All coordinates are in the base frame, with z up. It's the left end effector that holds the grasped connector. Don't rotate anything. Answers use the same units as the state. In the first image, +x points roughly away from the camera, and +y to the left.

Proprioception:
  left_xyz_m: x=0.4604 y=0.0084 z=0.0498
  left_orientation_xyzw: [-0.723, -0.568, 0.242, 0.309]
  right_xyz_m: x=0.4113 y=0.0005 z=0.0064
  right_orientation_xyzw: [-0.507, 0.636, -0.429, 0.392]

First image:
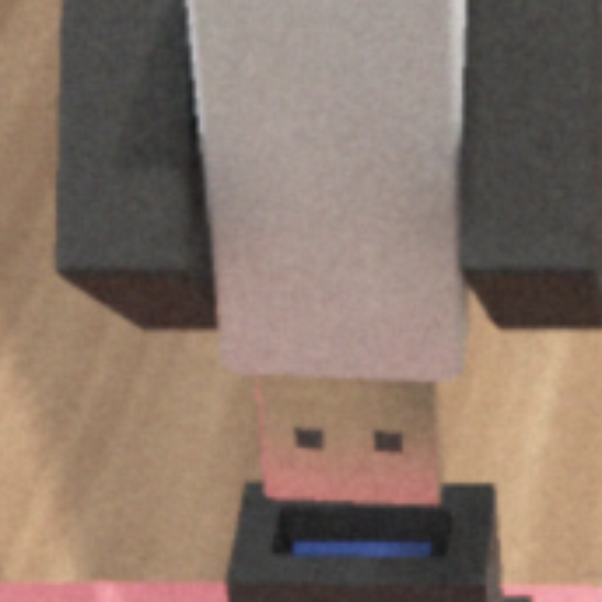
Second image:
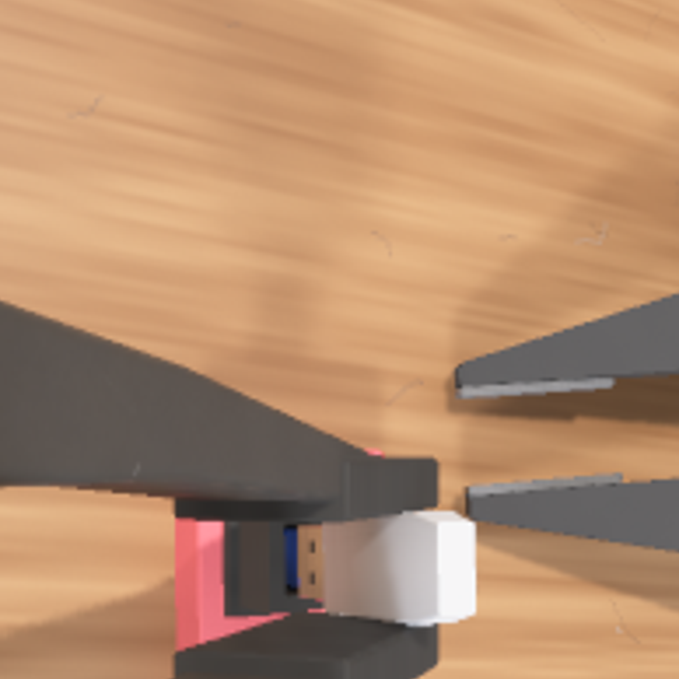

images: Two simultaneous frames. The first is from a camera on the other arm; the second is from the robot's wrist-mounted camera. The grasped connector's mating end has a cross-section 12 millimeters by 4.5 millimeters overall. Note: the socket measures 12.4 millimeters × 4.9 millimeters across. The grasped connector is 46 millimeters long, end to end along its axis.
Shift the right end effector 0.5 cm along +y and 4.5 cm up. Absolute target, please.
x=0.4113 y=0.0055 z=0.0514

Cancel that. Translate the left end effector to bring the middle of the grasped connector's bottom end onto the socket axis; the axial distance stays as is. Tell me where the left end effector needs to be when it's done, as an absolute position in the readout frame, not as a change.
x=0.4604 y=0.0084 z=0.0498
